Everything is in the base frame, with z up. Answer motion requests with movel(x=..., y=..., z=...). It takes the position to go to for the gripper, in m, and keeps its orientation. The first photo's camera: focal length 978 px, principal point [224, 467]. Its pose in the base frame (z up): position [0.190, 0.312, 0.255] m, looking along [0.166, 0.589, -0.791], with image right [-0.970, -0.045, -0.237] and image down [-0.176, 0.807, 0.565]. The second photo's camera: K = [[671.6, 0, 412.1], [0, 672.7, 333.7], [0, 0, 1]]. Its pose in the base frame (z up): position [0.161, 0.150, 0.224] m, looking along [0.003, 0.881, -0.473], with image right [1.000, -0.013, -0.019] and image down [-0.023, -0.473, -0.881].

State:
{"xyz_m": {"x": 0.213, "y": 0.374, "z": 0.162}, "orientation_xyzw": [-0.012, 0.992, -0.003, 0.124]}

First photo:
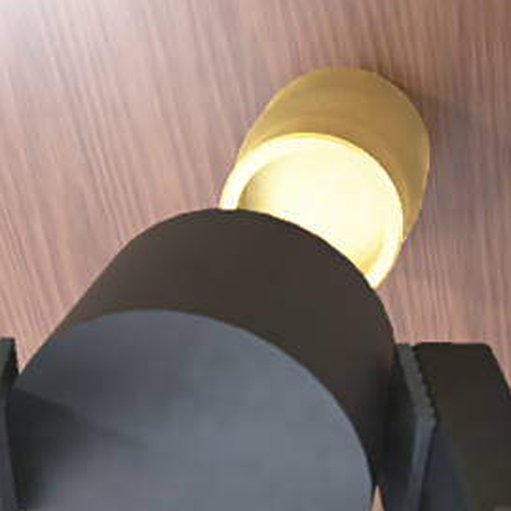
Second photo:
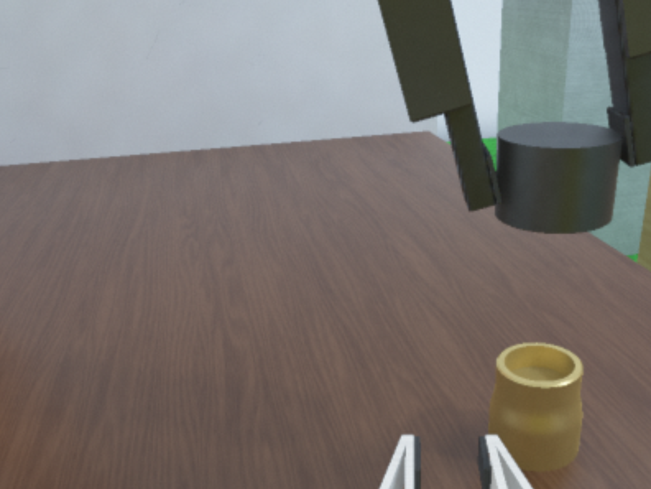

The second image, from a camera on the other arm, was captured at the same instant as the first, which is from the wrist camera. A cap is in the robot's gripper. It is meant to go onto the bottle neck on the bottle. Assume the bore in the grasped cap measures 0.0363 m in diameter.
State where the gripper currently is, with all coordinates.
{"x": 0.213, "y": 0.374, "z": 0.162}
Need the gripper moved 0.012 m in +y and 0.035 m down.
movel(x=0.213, y=0.386, z=0.127)
